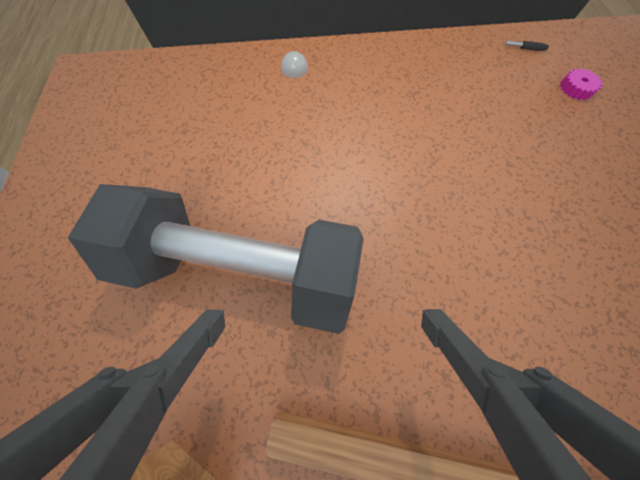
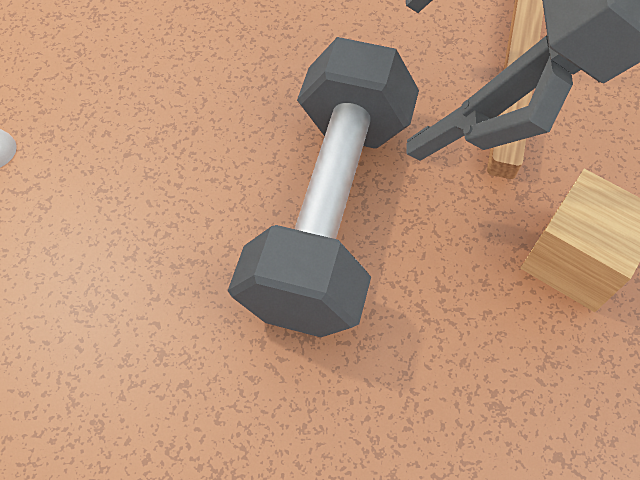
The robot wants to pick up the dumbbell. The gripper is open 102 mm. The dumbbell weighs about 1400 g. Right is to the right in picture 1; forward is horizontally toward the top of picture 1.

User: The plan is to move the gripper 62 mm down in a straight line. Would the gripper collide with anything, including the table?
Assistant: Yes
